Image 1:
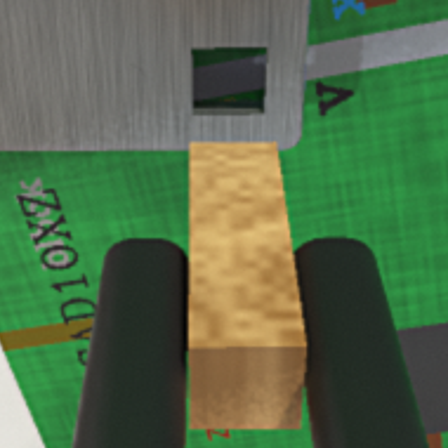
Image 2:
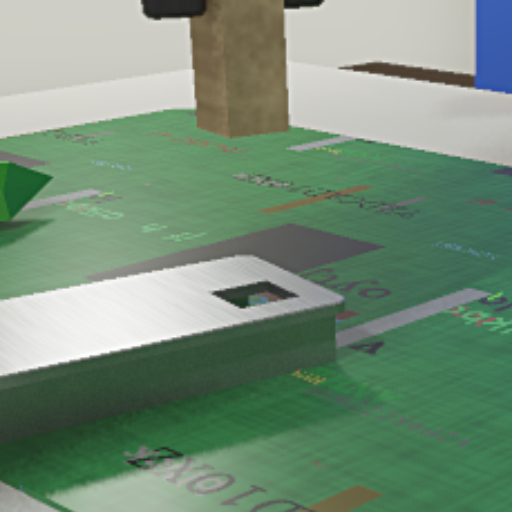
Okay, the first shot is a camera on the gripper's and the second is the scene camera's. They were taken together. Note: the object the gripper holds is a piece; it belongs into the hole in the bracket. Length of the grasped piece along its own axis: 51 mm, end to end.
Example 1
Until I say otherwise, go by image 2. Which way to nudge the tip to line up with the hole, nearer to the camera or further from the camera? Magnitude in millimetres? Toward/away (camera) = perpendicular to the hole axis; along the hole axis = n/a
0.4 mm further
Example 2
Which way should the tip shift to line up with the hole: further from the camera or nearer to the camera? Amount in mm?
0.4 mm further
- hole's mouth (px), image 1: (228, 82)
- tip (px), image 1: (232, 178)
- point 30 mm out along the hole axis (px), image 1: (232, 155)
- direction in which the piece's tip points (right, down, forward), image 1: [0.00, -0.54, 0.84]
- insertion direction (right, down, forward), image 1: [0.02, -0.54, 0.84]
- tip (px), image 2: (243, 129)
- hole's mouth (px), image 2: (254, 294)
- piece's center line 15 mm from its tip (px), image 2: (238, 56)
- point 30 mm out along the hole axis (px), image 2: (245, 162)
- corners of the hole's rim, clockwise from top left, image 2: (208, 292), (266, 280), (300, 296), (240, 308)
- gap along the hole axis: 37.2 mm
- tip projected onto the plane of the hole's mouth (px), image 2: (254, 294)
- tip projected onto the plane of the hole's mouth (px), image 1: (228, 83)
